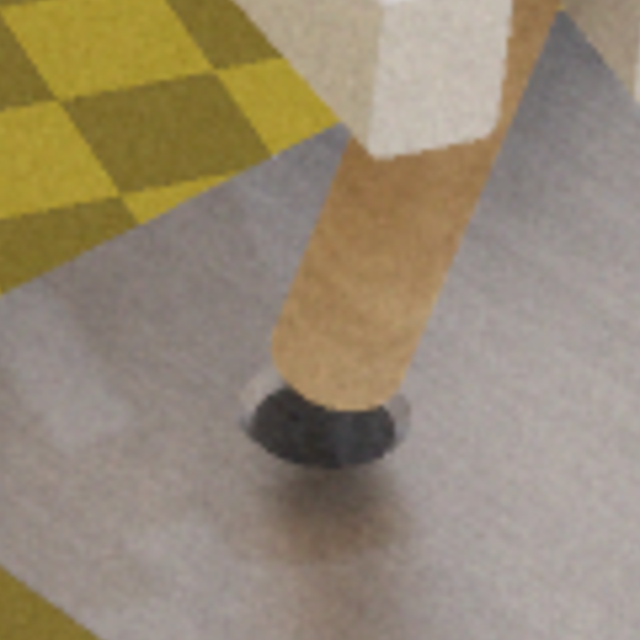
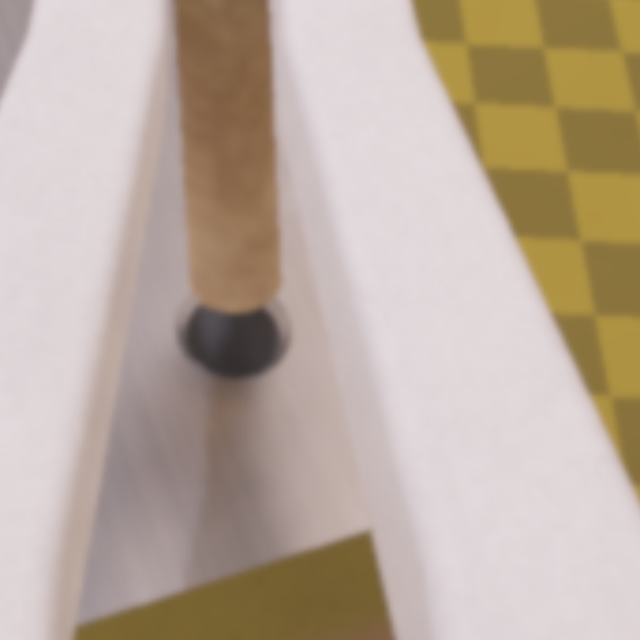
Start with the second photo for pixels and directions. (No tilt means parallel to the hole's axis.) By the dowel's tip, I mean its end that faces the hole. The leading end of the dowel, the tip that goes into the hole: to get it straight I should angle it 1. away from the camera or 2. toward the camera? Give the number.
1

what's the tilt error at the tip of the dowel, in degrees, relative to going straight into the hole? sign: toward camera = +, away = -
+15.2°

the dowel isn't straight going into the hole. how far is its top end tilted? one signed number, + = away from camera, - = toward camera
+15.2°

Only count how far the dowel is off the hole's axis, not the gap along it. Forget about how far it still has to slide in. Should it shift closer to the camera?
Yes

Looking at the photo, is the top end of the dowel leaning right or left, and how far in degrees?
Left, 6.6°
